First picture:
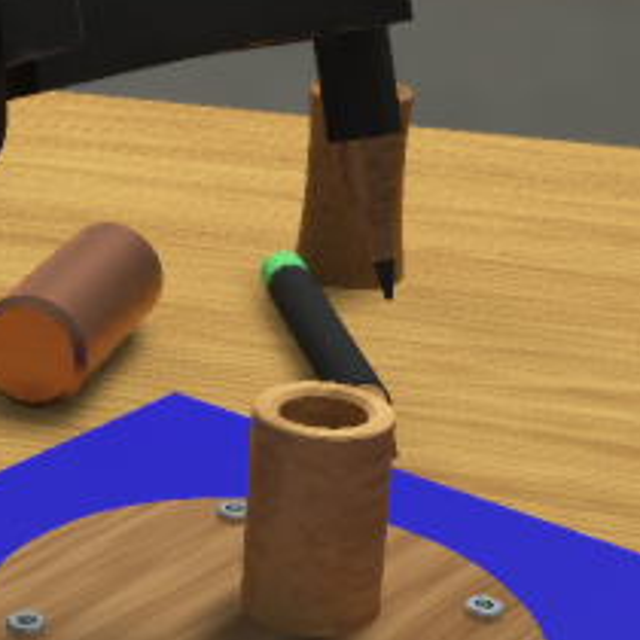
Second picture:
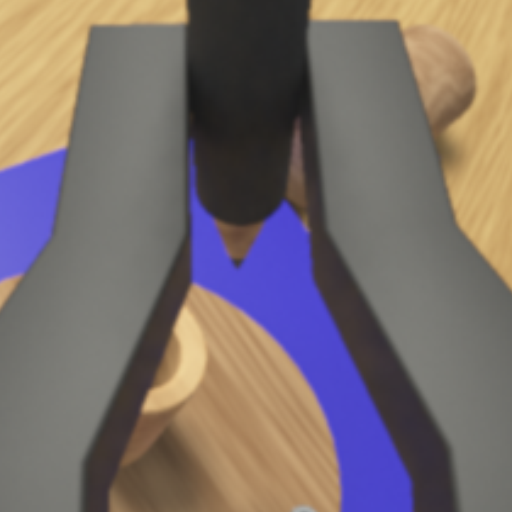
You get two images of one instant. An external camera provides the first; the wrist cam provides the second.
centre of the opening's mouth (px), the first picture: (323, 407)
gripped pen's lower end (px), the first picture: (389, 300)
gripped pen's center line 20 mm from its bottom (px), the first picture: (368, 158)
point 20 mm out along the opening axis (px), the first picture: (333, 278)
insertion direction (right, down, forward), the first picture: [-0.03, 0.96, 0.28]
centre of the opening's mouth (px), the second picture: (141, 347)
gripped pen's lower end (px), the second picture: (237, 265)
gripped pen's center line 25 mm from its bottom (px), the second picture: (241, 175)
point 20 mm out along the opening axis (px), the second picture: (176, 287)
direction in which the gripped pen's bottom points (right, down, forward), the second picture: [0.00, 0.56, 0.83]
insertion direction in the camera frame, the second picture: [-0.30, 0.62, 0.73]
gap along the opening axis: 19.5 mm
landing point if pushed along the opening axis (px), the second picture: (196, 324)
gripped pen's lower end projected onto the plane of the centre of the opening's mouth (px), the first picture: (379, 429)
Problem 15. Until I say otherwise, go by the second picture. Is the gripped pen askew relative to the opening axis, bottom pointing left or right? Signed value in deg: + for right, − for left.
17
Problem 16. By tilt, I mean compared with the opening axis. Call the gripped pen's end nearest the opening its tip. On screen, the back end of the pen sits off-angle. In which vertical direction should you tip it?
Up
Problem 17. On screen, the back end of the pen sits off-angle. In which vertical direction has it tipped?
Down
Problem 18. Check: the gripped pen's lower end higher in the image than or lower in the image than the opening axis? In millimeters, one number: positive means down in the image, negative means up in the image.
-5.1
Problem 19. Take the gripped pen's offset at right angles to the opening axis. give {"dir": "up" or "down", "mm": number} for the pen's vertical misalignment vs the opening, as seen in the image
{"dir": "up", "mm": 5.1}
